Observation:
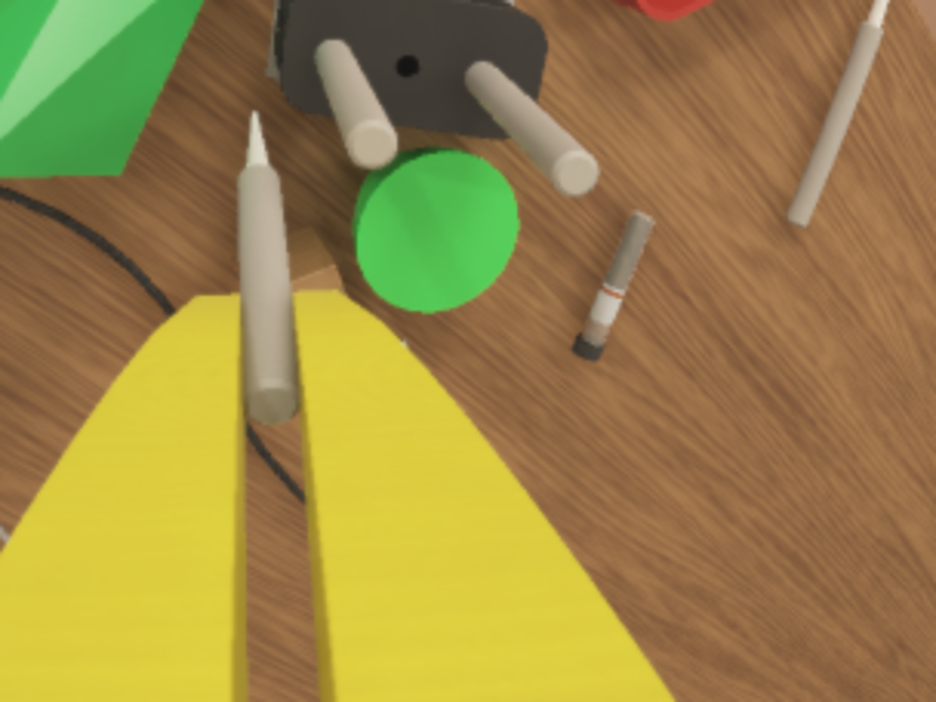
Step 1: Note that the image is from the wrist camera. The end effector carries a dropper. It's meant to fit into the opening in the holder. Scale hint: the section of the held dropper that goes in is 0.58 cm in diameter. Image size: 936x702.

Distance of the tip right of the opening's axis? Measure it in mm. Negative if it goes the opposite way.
-38
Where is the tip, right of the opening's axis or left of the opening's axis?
Left
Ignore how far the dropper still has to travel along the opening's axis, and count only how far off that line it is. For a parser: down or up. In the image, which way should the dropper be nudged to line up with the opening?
up
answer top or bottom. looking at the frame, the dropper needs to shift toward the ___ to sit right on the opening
top
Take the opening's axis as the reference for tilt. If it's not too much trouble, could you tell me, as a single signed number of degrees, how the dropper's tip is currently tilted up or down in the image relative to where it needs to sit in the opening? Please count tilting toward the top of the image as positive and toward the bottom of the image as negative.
+6.7°
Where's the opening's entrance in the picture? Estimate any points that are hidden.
(408, 67)
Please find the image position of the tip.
(254, 113)
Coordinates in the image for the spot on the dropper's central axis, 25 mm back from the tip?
(256, 153)
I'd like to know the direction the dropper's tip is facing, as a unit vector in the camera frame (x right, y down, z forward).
[-0.01, -0.53, 0.85]
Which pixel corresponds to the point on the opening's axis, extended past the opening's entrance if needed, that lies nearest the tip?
(408, 67)
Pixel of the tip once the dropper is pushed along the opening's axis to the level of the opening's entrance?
(254, 113)
